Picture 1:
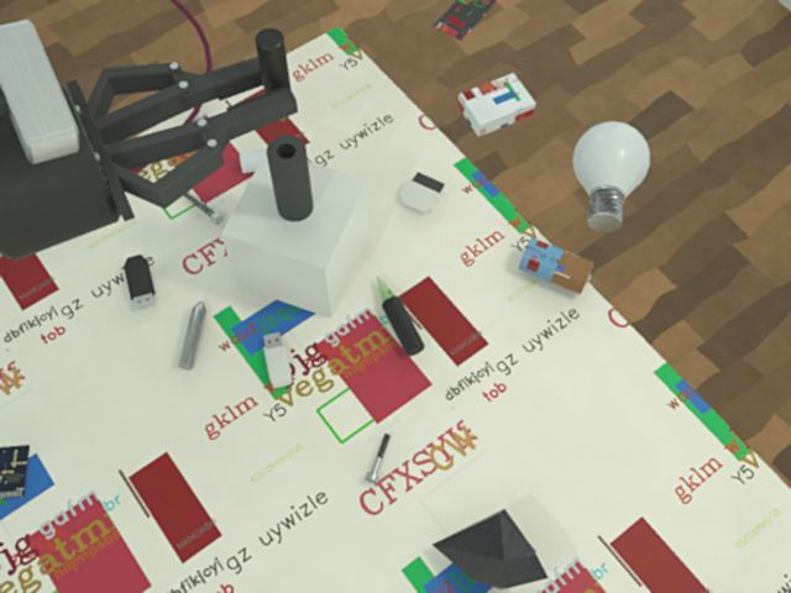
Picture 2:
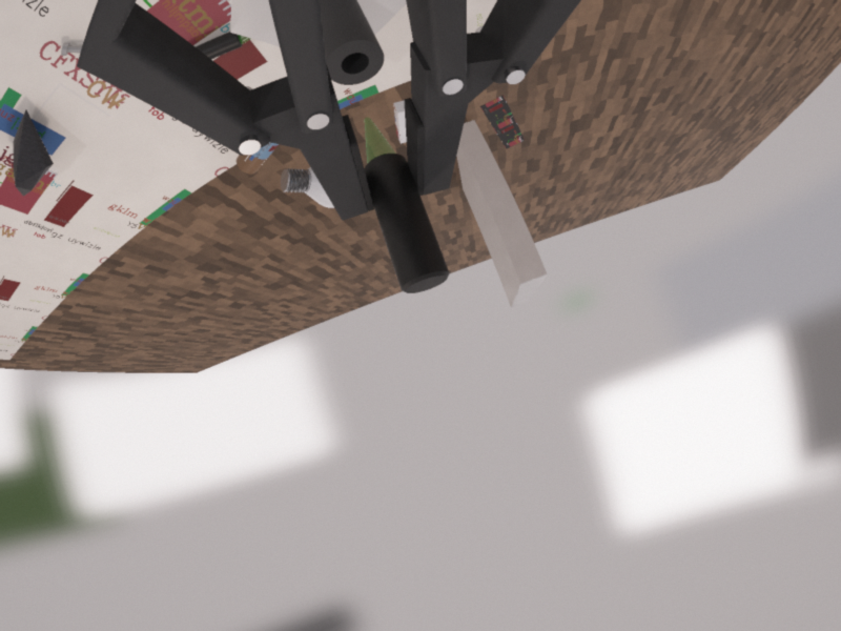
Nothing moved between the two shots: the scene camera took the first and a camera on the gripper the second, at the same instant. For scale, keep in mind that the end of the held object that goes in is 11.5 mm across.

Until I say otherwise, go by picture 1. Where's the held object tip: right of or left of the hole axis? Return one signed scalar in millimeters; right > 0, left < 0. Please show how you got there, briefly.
Tip at (282, 119), hole at (286, 151)
Gap along the axis ≈ 34.3 mm
Pushed straight in, it lands at (288, 155)
Its miss has a component of 1.3 px right
Scale that way ≈ 1.61 px/mm
Offset = 1.3 / 1.61 = 0.8 mm
So: 0.8
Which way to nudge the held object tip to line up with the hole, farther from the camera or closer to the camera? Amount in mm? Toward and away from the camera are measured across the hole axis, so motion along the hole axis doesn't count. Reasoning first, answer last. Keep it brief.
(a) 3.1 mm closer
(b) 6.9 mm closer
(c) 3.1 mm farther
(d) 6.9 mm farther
Picture 1: tip at (282, 119), hole at (286, 151)
Picture 2: tip at (367, 119), hole at (355, 63)
Let g be the gap along the axis, d the offset away from picture 1's camera, and s the offset to the right in picture 1
s ≈ 0.8 mm
In picture 1 it looks 18.4 mm out along the axis: 0.61 g + 0.79 d = 18.4
In picture 2 it looks -3.2 mm across the axis (right is positive): 0.92 d - 0.39 s = -3.2
Solving: g = 34.2 mm, d = -3.1 mm
So: c
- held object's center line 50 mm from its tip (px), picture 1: (272, 60)
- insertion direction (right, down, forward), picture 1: [-0.01, 0.46, 0.89]
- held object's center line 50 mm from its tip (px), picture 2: (409, 235)
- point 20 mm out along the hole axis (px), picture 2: (366, 92)
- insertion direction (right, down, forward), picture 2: [-0.32, -0.93, 0.17]
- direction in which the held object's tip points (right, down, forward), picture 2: [-0.32, -0.93, 0.17]
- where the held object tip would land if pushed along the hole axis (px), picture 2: (347, 65)
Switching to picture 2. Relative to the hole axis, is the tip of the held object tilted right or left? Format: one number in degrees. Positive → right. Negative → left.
0
